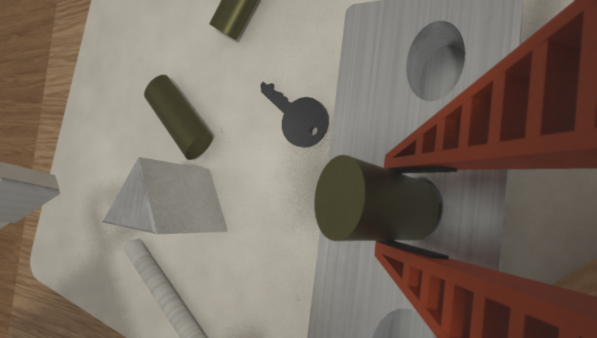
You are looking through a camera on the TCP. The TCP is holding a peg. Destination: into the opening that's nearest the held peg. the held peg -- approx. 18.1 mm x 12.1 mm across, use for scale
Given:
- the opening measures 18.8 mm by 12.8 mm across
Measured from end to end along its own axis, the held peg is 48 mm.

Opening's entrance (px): (419, 207)
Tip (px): (418, 210)
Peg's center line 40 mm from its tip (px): (356, 200)
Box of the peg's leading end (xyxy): [399, 181, 438, 240]
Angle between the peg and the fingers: 54°
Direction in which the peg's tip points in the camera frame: [0.59, 0.14, 0.80]
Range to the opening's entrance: 12.9 cm
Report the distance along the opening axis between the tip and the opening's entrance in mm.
Unclear from nearly end-on: probably 0 to 14 mm. A side view would settle it.
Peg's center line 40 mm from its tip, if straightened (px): (378, 206)
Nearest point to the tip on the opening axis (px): (418, 207)
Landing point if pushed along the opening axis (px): (419, 210)
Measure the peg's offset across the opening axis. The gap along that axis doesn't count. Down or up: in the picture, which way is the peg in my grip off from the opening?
down
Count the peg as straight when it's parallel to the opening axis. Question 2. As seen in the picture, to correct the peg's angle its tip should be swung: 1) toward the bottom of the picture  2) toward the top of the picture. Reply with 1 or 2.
2
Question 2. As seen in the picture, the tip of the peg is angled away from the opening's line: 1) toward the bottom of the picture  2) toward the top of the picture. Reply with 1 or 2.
1
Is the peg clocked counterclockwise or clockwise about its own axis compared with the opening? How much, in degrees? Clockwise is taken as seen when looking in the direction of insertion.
0°
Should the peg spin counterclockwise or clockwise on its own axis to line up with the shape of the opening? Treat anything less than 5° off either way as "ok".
ok
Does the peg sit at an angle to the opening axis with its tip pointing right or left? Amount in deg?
Right, 7°
